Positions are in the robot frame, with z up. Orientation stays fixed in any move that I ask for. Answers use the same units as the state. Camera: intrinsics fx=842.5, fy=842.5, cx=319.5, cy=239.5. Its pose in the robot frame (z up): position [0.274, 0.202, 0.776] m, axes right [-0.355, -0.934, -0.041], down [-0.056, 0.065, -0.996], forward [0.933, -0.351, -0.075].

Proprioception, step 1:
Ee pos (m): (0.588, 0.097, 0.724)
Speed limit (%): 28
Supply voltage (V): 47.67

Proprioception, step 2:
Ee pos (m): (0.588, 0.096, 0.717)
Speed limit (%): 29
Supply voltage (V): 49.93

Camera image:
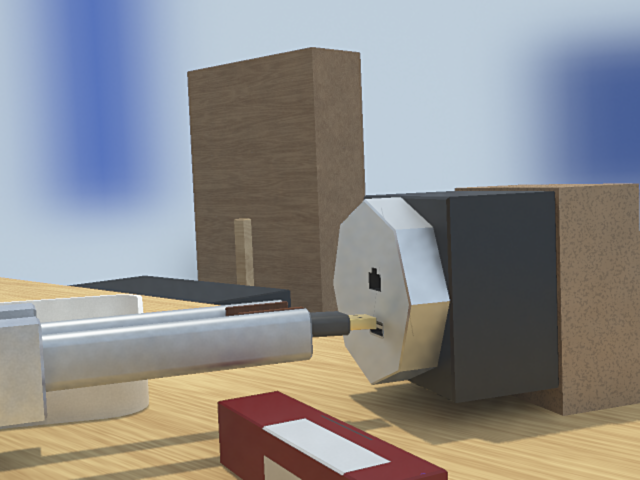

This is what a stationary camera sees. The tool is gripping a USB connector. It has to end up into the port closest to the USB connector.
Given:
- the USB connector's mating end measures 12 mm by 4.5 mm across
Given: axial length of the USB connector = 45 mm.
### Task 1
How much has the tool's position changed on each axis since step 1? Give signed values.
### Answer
(0.000, -0.001, -0.007)
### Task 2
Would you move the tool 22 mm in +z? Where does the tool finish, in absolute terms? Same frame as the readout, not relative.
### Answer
(0.588, 0.096, 0.739)
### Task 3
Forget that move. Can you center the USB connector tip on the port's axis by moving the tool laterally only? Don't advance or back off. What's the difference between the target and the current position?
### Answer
(0.000, 0.000, -0.003)
